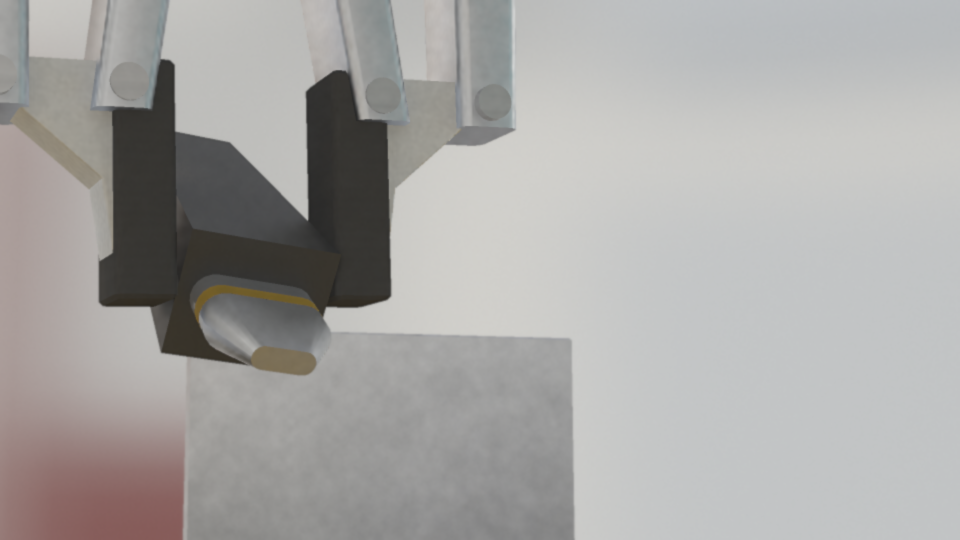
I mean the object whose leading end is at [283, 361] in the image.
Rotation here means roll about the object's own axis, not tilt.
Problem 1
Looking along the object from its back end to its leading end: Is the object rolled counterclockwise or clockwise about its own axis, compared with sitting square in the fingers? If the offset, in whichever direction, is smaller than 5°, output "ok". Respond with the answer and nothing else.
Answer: counterclockwise
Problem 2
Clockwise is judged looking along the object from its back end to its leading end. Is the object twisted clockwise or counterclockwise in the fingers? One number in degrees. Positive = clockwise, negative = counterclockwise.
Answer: -8
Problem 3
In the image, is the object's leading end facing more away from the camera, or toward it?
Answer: toward
